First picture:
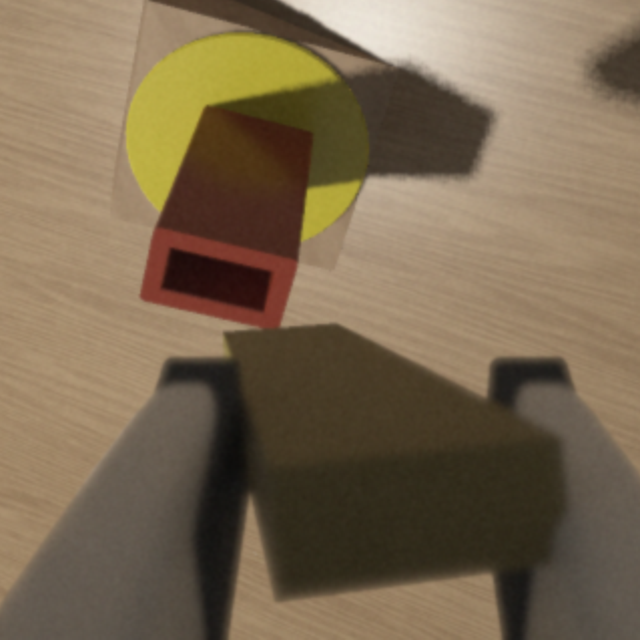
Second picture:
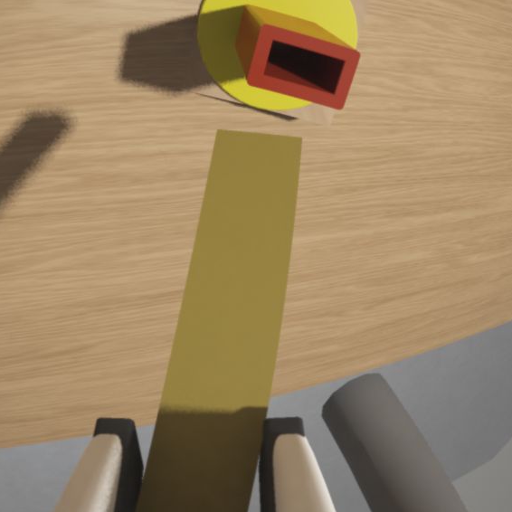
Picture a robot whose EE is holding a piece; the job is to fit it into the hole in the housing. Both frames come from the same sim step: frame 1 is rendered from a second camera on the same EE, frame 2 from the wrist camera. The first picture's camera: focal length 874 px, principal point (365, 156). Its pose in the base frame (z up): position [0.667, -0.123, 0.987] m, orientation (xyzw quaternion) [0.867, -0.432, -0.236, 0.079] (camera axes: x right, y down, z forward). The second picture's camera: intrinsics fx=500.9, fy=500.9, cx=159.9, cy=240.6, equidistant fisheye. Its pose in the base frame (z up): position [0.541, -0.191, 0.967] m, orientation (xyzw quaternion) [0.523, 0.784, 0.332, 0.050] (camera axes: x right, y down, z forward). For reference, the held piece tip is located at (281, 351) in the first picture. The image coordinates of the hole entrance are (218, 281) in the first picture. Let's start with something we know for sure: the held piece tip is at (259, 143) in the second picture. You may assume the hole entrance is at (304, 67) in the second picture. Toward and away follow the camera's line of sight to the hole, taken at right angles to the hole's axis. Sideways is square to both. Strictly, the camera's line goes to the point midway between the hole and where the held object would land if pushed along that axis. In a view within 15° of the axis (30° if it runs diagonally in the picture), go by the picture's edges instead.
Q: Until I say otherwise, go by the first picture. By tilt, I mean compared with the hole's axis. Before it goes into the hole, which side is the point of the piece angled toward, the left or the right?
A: It's angled toward the left.
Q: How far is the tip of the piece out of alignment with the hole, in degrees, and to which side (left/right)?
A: 4 degrees, left
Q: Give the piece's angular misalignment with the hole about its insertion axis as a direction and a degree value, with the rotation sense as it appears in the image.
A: anticlockwise 16 deg
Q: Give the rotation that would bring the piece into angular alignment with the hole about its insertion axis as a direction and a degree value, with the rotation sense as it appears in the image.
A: clockwise 16 deg
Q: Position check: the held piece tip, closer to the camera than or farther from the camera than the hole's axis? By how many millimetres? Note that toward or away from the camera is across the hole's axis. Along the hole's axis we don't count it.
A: 14 mm closer
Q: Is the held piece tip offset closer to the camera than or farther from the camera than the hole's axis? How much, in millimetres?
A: 14 mm closer
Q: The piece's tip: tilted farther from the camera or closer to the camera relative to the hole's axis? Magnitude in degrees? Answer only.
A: 35° farther
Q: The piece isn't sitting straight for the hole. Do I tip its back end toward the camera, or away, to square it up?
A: Away
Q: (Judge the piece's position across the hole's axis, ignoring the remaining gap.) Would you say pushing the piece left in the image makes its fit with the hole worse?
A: No
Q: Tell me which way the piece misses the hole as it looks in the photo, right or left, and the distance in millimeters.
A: Right, 15 millimeters
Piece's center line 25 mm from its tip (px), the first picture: (297, 369)
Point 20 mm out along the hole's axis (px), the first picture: (202, 340)
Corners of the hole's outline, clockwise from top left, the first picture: (170, 248), (275, 272), (263, 312), (161, 289)
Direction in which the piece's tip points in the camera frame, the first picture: [-0.19, 0.11, 0.98]
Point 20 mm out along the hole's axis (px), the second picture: (318, 84)
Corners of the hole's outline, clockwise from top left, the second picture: (272, 40), (344, 61), (333, 94), (263, 75)
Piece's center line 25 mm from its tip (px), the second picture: (245, 236)
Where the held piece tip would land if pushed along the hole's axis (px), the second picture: (247, 101)
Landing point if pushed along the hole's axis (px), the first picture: (296, 240)
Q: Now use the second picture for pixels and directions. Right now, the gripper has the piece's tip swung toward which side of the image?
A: Right
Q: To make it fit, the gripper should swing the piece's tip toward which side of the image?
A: Left
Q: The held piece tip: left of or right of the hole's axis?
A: Left
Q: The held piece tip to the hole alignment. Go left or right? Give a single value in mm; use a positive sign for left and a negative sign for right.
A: -20
